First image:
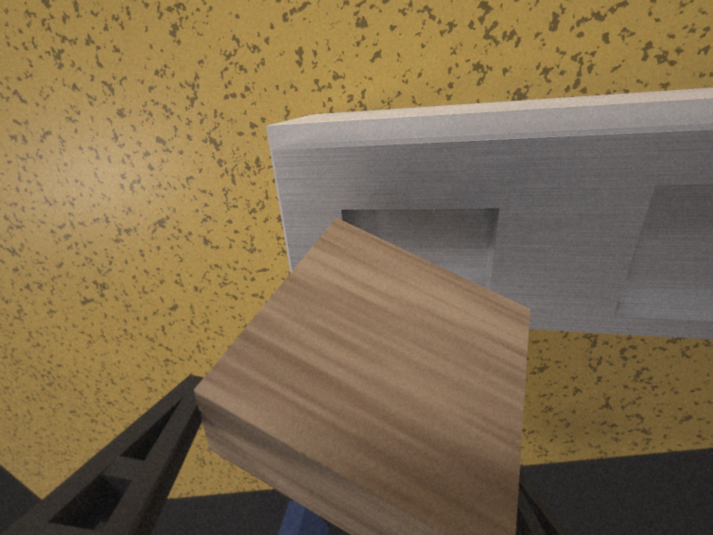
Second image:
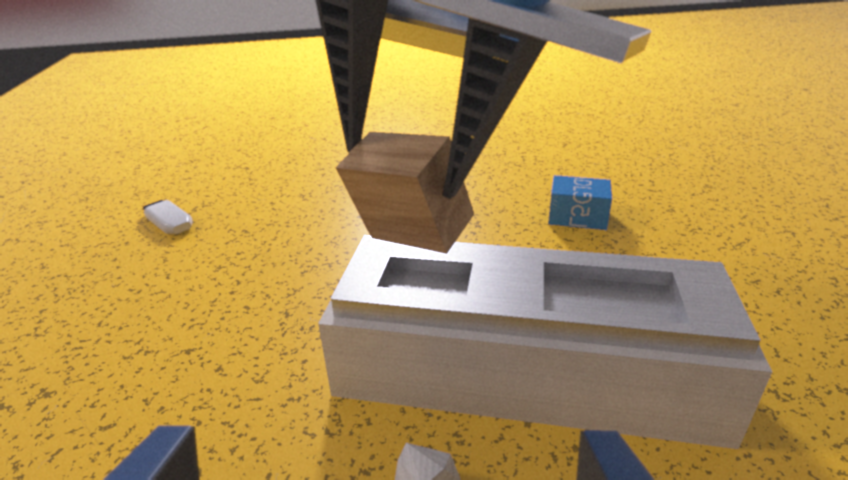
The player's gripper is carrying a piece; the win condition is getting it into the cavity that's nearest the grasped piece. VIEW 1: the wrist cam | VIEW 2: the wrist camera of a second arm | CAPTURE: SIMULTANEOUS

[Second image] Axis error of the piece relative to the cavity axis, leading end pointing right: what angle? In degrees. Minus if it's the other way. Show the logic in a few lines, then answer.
Leading end at (422, 226)
30 mm back along its center line: (397, 166)
If it were straight, that would be at (419, 156)
The difference has a component of 22.6 px left
At about 2.75 px/mm, that's 22.6 / 2.75 = 8.2 mm
Its back end leans asin(8.2 / 30) = 16° that way, so its leading end points right
So: 16
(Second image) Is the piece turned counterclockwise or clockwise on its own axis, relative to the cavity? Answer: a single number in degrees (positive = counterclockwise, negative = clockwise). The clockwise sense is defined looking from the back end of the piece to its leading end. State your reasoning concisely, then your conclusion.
Across its leading end, its midline runs from (407, 246) to (435, 208)
Matched to the cavity, that would run from (417, 246) to (426, 208)
So it's rolled about 22° clockwise
So: -22
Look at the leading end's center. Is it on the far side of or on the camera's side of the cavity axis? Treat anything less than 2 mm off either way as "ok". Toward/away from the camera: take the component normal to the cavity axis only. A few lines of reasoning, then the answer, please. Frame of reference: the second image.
The second image: leading end at (422, 226), cavity at (425, 274)
The first image: leading end at (407, 299), cavity at (416, 253)
Let g be the gap along the axis, d the offset away from the second image's camera, and s the offset to the right in the second image
s ≈ -0.8 mm
In the second image it looks 18.8 mm out along the axis: 0.81 g + 0.58 d = 18.8
In the first image it looks 9.2 mm out along the axis: 0.42 g - 0.88 d - 0.23 s = 9.2
Solving: g = 22.8 mm, d = 0.6 mm
So: ok
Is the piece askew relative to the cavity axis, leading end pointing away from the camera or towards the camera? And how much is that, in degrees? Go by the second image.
Away, 10°
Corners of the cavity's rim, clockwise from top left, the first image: (341, 209), (499, 208), (488, 295), (348, 289)
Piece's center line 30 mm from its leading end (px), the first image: (345, 447)
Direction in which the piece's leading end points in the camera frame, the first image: [0.40, -0.61, 0.69]
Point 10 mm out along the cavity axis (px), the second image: (425, 254)
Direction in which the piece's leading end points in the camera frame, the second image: [0.30, 0.71, 0.64]
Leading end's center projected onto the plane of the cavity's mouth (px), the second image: (423, 273)
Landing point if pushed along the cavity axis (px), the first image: (412, 251)
